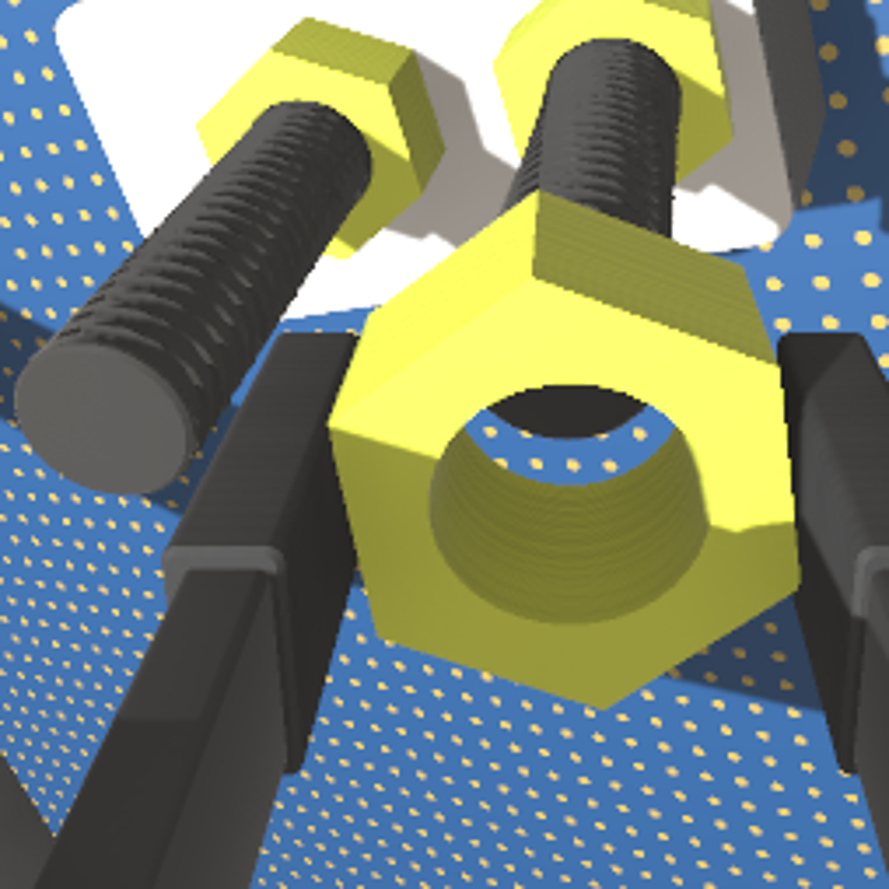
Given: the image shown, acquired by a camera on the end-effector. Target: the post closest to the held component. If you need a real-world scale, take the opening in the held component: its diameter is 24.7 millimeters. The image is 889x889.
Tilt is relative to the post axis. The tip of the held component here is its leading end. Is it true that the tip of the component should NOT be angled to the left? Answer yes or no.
yes

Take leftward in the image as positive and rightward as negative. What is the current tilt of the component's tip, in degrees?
6°

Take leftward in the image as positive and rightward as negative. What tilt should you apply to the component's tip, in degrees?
-6°

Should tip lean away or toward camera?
toward

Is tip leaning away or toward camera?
away

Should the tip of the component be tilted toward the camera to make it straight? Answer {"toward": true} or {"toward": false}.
{"toward": true}

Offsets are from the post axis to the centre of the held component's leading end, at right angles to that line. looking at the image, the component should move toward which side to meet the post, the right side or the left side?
the left side

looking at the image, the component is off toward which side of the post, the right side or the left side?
the right side

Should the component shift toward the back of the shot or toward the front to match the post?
Toward the back

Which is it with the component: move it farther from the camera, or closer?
Move it farther from the camera, 3 mm.

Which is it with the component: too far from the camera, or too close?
Too close to the camera, 3 mm.
